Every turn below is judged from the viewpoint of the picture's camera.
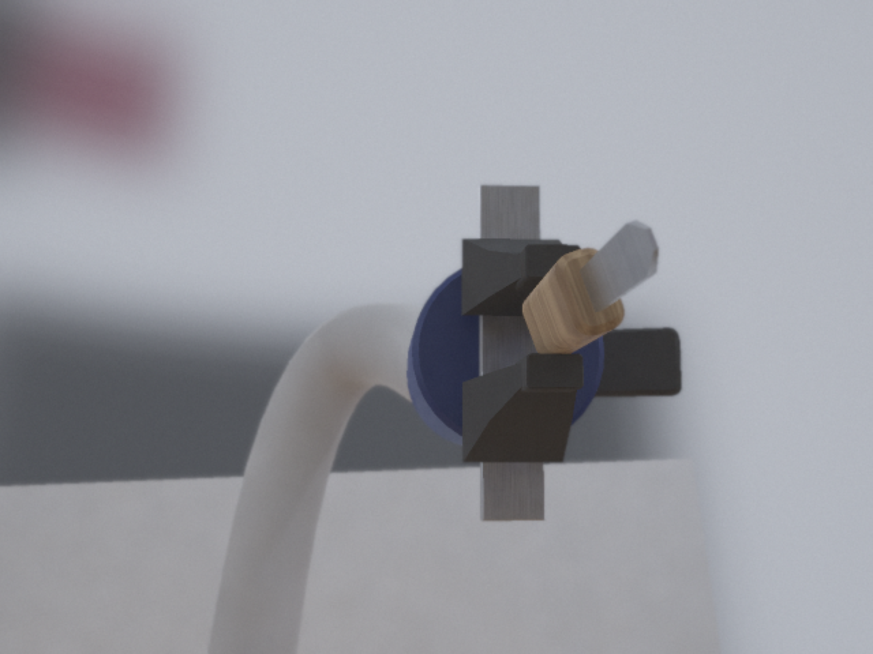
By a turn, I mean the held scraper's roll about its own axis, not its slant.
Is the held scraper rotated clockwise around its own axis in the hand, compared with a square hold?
No
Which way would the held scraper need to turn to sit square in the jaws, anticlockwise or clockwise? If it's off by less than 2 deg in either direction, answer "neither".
Clockwise
